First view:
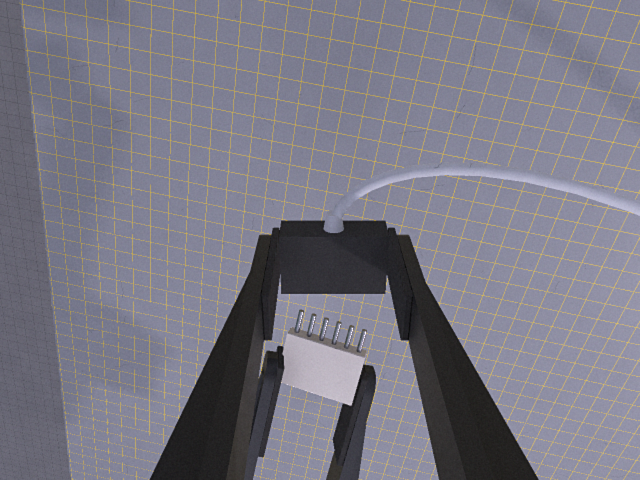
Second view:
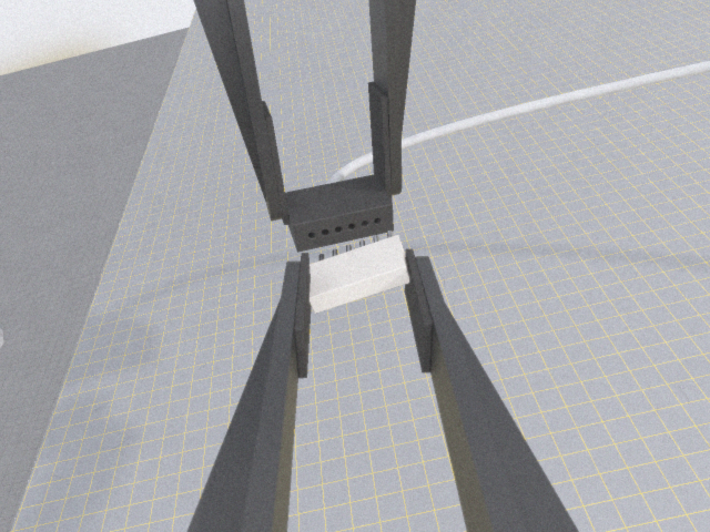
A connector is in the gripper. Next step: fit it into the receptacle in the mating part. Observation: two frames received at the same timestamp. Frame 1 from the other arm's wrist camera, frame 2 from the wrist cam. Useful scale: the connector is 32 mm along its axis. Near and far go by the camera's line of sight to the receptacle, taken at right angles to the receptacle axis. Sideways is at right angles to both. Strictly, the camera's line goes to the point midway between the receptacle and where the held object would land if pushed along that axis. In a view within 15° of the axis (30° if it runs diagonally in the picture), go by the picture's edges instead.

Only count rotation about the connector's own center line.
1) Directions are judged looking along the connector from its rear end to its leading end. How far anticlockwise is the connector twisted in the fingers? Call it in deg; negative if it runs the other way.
18
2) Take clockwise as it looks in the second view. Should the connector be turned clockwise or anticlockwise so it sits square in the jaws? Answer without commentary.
clockwise
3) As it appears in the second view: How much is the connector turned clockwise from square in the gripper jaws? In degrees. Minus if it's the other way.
-18
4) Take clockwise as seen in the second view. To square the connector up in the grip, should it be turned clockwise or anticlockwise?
clockwise
